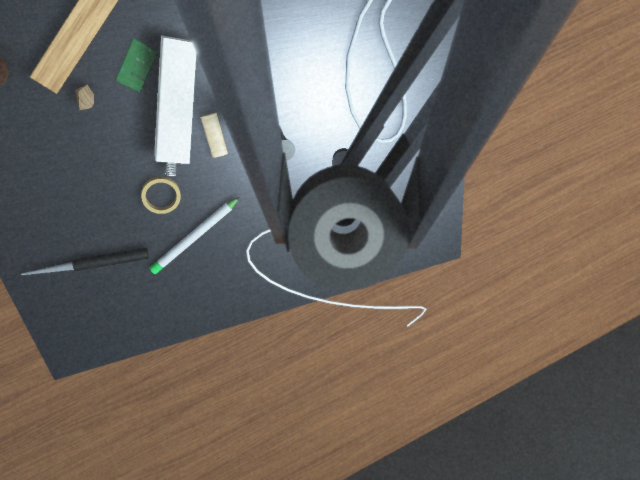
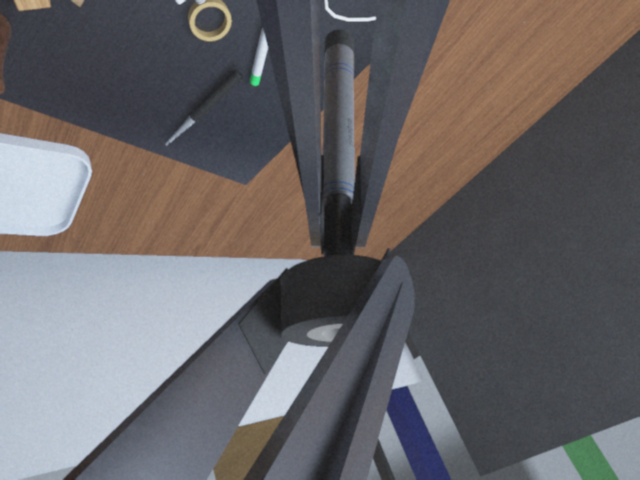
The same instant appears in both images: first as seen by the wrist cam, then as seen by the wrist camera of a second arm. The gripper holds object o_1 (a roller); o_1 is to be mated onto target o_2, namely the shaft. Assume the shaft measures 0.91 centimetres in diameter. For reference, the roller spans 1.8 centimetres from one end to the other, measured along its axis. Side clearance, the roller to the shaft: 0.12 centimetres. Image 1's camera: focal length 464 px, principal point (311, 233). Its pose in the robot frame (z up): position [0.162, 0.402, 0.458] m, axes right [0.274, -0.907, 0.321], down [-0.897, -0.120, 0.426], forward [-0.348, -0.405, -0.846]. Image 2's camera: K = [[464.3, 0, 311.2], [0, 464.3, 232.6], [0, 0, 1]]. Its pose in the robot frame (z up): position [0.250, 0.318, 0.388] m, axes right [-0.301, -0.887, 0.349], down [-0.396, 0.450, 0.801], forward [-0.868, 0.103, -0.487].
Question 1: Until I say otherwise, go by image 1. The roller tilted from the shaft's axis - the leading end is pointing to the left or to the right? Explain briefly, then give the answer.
Leading end at (343, 217)
10 mm back along its center line: (346, 227)
If it were straight, that would be at (343, 227)
The difference has a component of 2.9 px to the right
At about 3.29 px/mm, that's 2.9 / 3.29 = 0.9 mm
Its tail end leans asin(0.9 / 10) = 5° that way, so its leading end points to the left
=> left
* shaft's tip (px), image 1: (343, 213)
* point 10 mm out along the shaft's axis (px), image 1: (343, 223)
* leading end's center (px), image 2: (337, 276)
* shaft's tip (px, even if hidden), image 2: (337, 263)
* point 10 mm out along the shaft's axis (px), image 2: (337, 294)
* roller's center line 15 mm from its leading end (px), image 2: (340, 323)
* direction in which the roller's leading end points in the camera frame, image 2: [-0.04, -0.89, 0.45]
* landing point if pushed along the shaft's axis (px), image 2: (337, 263)
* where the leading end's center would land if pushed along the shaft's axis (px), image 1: (343, 213)
